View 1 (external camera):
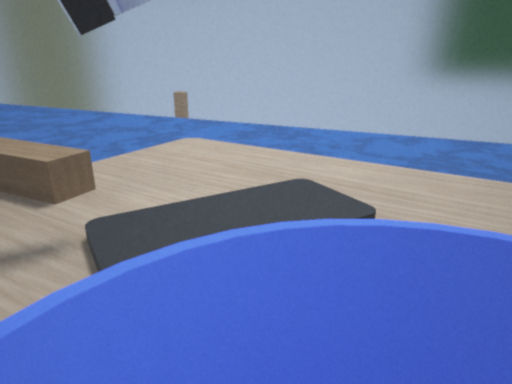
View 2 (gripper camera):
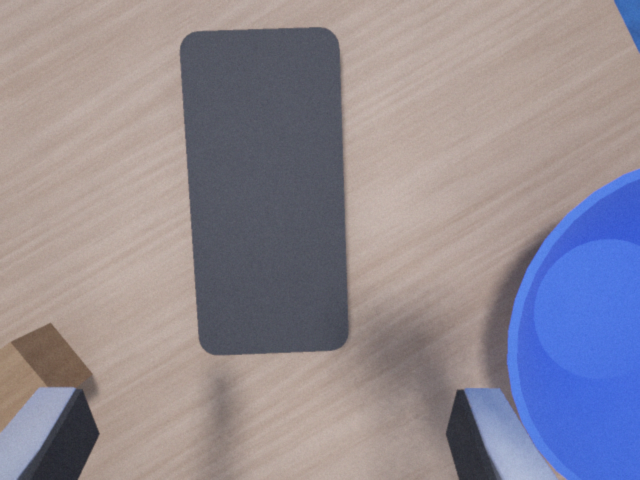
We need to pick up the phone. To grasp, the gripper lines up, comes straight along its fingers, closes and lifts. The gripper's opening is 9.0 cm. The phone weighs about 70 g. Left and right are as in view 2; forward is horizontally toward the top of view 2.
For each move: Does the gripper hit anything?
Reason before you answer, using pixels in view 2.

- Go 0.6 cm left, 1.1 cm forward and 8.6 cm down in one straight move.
Path of the gripper's tip: (272, 411) to (276, 292)
Height above the table: 10.0 cm to 1.4 cm
Nothing is in the way.
Answer: No.
